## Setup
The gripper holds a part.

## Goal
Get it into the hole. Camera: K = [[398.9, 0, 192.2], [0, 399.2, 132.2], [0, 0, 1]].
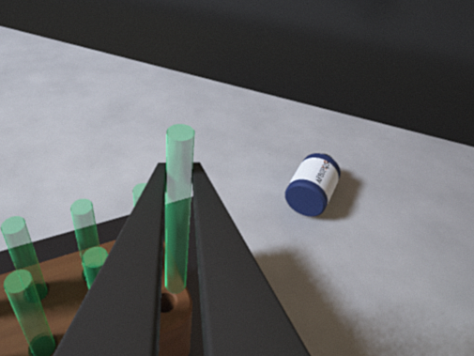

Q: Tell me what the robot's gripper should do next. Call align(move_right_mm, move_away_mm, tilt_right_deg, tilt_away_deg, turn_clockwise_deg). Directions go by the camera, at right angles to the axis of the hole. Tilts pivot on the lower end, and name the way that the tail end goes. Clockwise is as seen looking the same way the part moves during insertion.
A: align(-4.5, -0.4, -1, 0, 0)
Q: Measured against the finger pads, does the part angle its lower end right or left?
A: left
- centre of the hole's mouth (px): (164, 301)
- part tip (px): (175, 285)
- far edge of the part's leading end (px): (175, 277)
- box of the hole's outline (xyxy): [153, 291, 175, 311]
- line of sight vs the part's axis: 33°
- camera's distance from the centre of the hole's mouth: 18.4 cm
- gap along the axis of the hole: 10.9 mm
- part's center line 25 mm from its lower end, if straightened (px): (175, 246)
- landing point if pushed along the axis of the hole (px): (175, 300)
